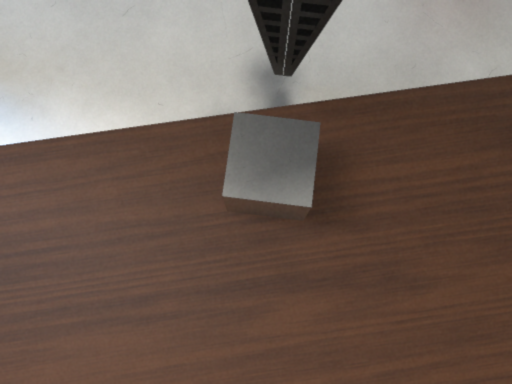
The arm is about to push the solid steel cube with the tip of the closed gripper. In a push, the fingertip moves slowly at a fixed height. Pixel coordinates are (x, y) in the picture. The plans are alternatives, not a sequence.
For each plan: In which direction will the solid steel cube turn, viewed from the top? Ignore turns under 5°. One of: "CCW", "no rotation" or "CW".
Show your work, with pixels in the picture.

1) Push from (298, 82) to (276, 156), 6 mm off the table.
Center of mass: (270, 169)
The line of the push goes through the center of mass.
That leaves almost no lever to turn it.
Answer: no rotation

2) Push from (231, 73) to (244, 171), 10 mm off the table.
Center of mass: (270, 169)
Looking along the push, its line passes 12 mm right of the center of mass.
Pushing on the right turns it counterclockwise.
Answer: CCW

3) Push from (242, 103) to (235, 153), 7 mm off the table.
Center of mass: (270, 169)
Looking along the push, its line passes 19 mm right of the center of mass.
Pushing on the right turns it counterclockwise.
Answer: CCW

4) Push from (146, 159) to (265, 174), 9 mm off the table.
Center of mass: (270, 169)
The line of the push goes through the center of mass.
That leaves almost no lever to turn it.
Answer: no rotation

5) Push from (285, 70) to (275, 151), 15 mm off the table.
Center of mass: (270, 169)
Looking along the push, its line passes 1 mm left of the center of mass.
That leaves almost no lever to turn it.
Answer: no rotation

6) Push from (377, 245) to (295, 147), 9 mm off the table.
Center of mass: (270, 169)
Looking along the push, its line passes 18 mm right of the center of mass.
Pushing on the right turns it counterclockwise.
Answer: CCW
